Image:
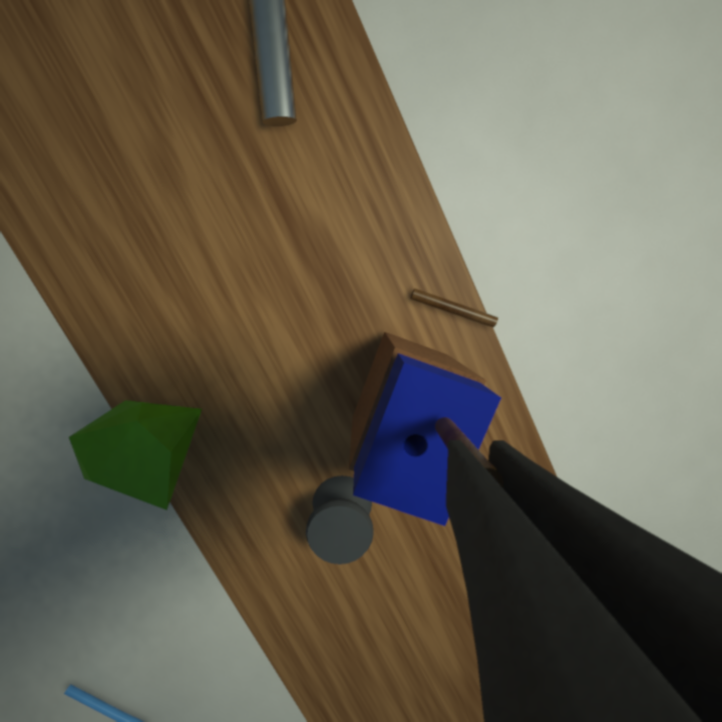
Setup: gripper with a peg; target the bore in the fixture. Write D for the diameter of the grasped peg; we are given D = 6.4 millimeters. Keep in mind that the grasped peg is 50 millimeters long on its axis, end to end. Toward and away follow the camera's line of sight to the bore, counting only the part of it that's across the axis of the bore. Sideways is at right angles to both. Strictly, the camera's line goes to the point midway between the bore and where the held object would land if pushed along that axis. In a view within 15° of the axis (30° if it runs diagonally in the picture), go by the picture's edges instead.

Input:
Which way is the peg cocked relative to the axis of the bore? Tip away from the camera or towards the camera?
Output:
away
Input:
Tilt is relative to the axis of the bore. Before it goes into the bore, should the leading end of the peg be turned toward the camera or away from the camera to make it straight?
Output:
toward
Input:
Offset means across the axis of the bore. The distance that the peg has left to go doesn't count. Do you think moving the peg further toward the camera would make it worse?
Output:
Yes
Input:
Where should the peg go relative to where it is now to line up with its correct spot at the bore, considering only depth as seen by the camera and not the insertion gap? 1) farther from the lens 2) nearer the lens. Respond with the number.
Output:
1
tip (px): (444, 426)
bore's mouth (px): (415, 445)
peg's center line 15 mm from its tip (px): (453, 438)
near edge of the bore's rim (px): (410, 435)
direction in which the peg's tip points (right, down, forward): [0.05, -0.05, 1.00]
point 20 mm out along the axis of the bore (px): (425, 472)
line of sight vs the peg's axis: 16.1 degrees
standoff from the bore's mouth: 4.3 mm
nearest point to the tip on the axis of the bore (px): (417, 450)
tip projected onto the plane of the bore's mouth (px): (441, 422)
